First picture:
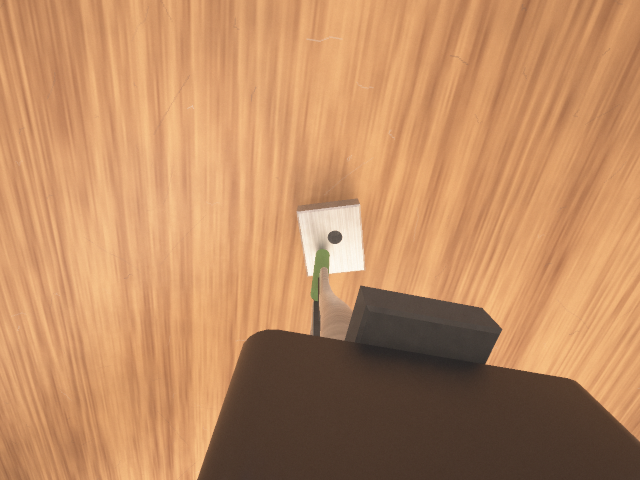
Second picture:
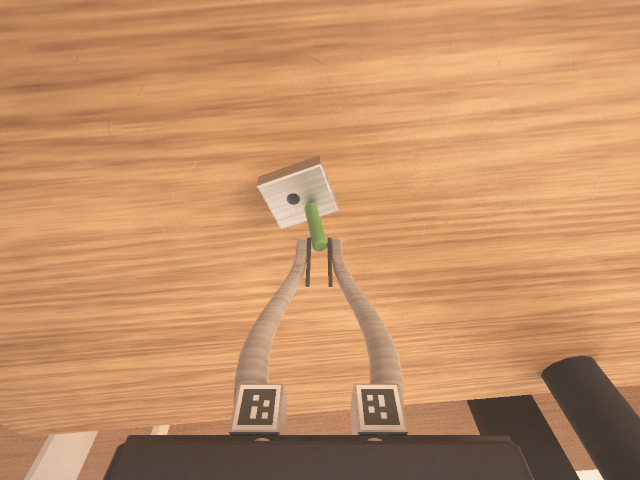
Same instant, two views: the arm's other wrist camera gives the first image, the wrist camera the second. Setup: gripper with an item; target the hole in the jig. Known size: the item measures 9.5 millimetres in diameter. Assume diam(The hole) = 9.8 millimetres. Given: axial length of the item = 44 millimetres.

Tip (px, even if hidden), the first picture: (322, 254)
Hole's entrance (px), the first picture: (334, 237)
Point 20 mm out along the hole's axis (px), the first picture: (336, 249)
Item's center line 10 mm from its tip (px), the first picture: (322, 262)
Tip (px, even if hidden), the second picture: (310, 207)
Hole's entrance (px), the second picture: (293, 199)
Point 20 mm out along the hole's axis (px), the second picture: (292, 214)
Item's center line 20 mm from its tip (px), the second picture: (314, 223)
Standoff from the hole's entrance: 3 mm
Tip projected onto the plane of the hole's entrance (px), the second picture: (310, 205)
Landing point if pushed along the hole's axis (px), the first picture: (322, 252)
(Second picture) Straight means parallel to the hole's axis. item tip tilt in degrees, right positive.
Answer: -6
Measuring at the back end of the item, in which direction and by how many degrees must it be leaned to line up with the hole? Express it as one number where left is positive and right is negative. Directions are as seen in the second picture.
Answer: +6°
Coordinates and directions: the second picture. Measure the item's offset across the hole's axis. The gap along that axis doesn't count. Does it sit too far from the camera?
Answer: Yes.
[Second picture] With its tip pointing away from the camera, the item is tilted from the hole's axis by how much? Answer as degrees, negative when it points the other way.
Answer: -1
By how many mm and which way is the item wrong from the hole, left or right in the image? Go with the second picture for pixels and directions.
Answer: 13 mm right
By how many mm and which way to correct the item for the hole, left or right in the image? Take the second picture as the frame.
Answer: 13 mm left
